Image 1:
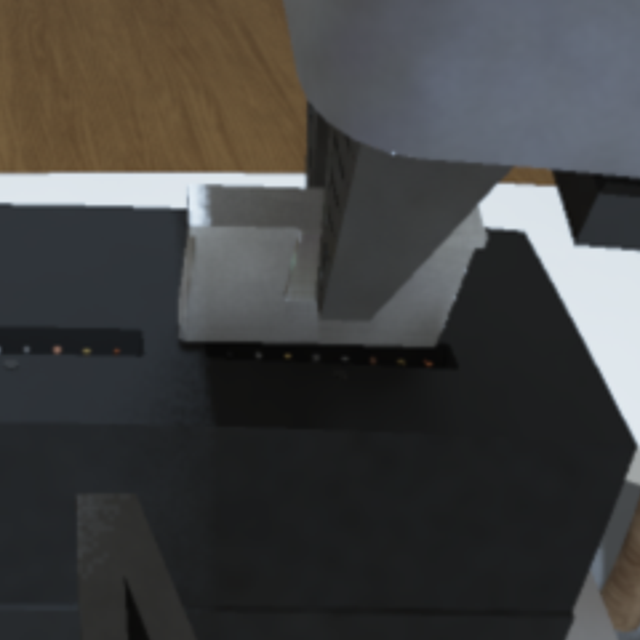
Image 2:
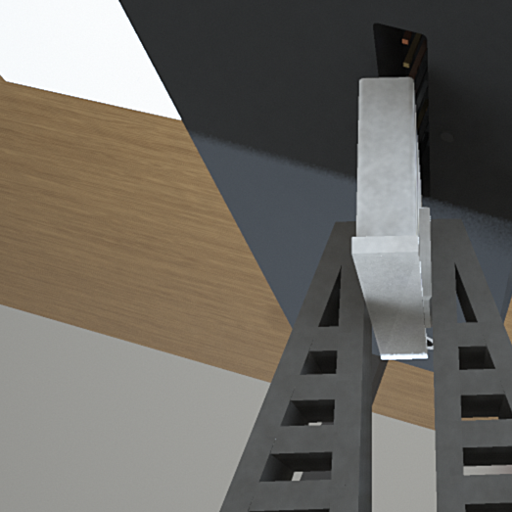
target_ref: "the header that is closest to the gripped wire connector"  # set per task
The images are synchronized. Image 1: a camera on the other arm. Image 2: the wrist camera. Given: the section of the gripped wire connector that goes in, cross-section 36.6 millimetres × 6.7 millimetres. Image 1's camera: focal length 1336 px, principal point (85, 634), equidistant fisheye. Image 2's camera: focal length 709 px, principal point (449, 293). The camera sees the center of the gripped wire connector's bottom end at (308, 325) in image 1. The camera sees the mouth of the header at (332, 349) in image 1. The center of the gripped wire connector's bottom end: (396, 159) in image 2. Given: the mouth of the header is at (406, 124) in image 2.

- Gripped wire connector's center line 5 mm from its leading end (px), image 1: (314, 303)
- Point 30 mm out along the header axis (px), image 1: (365, 163)
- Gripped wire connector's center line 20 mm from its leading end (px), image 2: (396, 285)
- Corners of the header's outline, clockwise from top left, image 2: (372, 21), (427, 35), (430, 198), (391, 187)
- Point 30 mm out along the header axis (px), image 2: (331, 309)
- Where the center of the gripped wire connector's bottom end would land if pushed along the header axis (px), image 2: (403, 140)
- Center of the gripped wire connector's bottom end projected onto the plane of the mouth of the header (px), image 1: (304, 346)
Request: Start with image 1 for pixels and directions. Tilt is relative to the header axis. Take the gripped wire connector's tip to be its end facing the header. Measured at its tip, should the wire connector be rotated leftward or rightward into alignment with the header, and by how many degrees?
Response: Rightward, 4°
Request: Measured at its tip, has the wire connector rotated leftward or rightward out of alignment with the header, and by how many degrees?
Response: Leftward, 4°
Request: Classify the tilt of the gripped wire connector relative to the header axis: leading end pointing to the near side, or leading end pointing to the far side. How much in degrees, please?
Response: Far side, 19°
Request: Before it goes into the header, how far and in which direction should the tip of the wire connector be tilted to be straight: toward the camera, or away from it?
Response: 19° toward the camera
